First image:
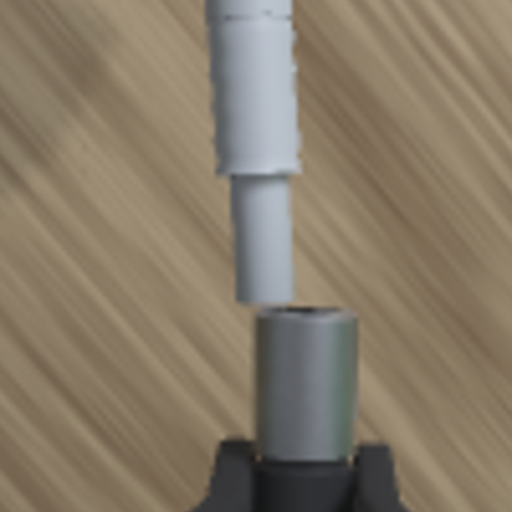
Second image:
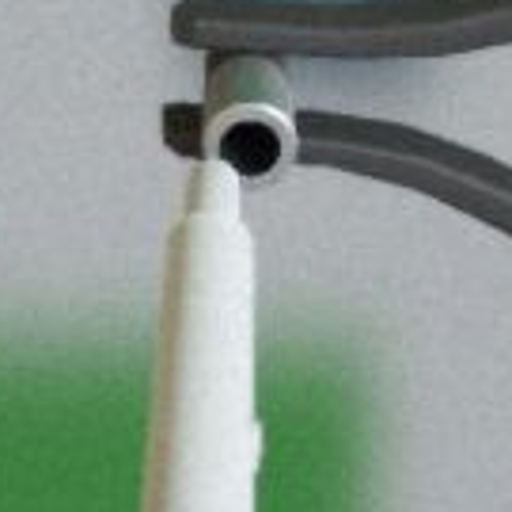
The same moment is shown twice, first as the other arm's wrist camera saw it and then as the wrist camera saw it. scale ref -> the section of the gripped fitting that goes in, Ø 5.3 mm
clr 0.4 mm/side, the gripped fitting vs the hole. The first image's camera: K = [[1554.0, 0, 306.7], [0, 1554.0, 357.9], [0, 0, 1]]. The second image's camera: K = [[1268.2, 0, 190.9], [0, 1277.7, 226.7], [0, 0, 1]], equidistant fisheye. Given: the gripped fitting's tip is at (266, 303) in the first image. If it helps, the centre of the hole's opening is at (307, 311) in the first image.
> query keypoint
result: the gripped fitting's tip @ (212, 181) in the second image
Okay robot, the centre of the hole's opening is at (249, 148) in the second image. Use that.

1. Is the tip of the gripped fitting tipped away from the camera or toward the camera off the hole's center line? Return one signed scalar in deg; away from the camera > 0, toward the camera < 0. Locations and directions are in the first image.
-1
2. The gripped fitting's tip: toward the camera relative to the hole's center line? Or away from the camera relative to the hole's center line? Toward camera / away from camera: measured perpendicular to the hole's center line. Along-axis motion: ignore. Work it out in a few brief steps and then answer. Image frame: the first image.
The first image: tip at (266, 303), hole at (307, 311)
The second image: tip at (212, 181), hole at (249, 148)
Let g be the gap along the axis, d the offset away from the first image's camera, and s the offset to the right in the first image
s ≈ -3.7 mm
In the first image it looks 0.6 mm out along the axis: 1.0 g + 0.08 d = 0.6
In the second image it looks -3.8 mm across the axis (right is positive): -0.99 d + 0.14 s = -3.8
Solving: g = 0.3 mm, d = 3.3 mm
=> away
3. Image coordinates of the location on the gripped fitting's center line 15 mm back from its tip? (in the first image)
(256, 135)
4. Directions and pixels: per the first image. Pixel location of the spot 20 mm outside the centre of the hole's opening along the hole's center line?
(312, 80)
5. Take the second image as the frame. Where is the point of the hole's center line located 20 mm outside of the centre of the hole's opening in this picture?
(254, 251)
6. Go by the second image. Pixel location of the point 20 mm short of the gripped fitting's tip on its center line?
(206, 304)
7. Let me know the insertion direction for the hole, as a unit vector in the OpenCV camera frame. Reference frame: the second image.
[0.02, -0.48, 0.88]
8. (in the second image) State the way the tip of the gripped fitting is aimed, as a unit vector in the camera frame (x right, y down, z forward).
[0.04, -0.54, 0.84]
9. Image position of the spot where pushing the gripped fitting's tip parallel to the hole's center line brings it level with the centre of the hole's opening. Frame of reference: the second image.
(212, 180)
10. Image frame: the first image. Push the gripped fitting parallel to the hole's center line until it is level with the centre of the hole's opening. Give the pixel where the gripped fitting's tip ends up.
(265, 307)
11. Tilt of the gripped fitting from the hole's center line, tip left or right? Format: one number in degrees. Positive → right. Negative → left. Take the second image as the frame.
1
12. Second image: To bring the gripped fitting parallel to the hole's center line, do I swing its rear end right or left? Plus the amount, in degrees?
right, 1°
